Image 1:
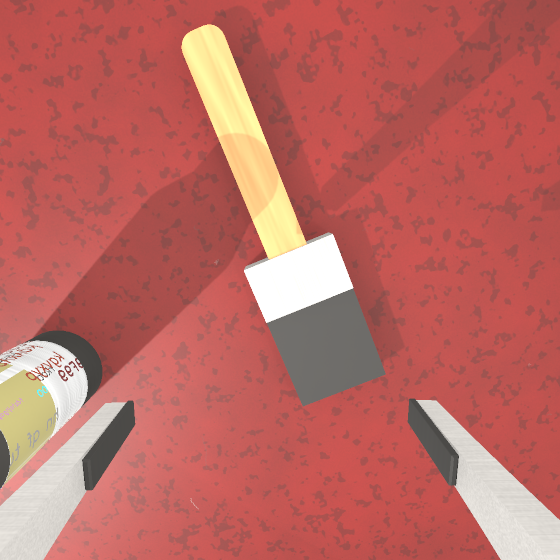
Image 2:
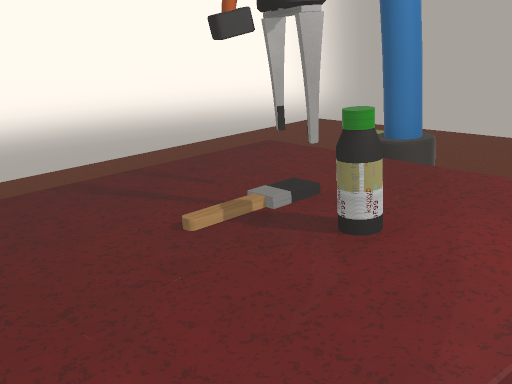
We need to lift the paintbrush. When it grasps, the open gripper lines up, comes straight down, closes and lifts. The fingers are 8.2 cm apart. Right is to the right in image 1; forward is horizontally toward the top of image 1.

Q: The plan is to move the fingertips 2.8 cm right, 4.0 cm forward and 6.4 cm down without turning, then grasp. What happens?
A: It's held firmly, and lifts cleanly.
